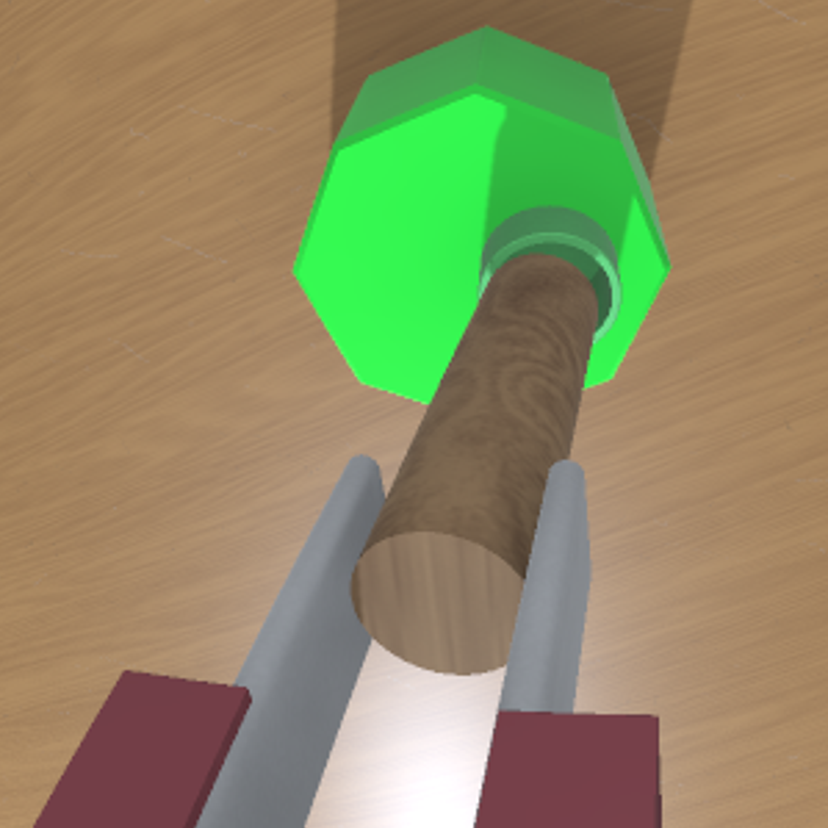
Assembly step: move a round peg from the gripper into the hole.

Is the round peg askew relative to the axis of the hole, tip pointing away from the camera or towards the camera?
Away
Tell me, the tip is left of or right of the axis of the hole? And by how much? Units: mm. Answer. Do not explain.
2.0 mm left
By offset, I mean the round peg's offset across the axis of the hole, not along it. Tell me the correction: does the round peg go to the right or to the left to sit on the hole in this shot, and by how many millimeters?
To the right, 2.0 millimeters
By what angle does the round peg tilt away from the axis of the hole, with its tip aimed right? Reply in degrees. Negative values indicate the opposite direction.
8.5
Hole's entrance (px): (549, 298)
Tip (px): (540, 308)
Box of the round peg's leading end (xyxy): [483, 253, 598, 360]
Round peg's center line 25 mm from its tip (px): (520, 365)
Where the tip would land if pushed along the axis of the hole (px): (540, 295)
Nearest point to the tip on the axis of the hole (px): (550, 311)
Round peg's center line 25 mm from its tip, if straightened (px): (542, 380)
